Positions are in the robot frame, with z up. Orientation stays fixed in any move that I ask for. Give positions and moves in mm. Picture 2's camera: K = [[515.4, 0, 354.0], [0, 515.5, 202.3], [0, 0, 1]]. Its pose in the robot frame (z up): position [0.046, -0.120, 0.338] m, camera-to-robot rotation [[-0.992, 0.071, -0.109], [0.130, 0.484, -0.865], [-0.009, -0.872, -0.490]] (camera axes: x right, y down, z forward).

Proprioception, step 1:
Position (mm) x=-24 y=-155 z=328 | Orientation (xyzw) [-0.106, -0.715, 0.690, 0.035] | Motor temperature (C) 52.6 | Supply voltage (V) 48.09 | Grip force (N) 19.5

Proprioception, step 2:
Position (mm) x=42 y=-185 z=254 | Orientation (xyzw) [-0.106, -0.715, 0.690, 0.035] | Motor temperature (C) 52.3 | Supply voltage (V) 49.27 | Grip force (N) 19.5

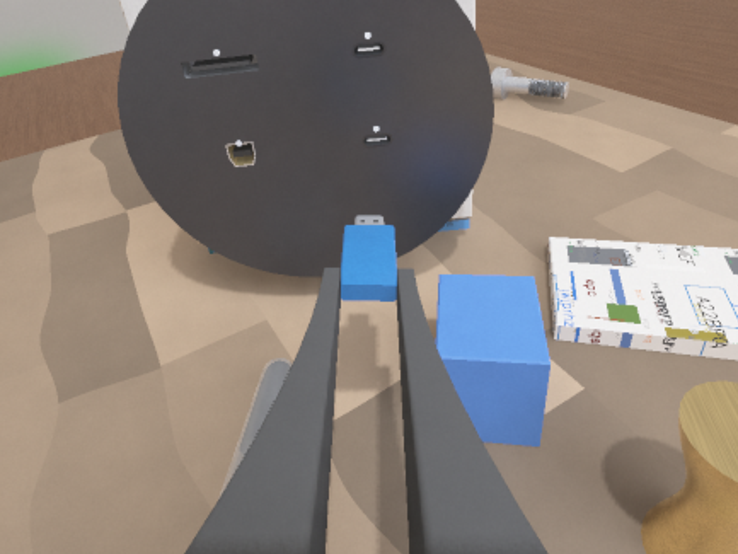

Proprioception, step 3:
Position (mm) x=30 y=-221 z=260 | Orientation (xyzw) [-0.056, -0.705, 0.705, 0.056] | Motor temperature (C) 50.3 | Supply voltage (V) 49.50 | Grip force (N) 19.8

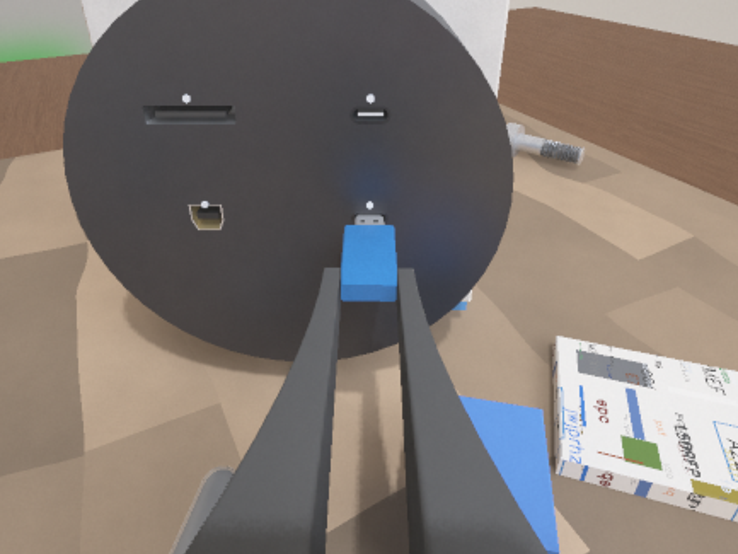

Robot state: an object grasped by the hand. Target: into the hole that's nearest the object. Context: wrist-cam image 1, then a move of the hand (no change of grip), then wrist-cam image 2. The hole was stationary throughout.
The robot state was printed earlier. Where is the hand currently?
x=30 y=-221 z=260
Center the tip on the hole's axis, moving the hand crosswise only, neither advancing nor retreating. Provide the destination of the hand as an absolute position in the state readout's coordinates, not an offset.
x=30 y=-221 z=260
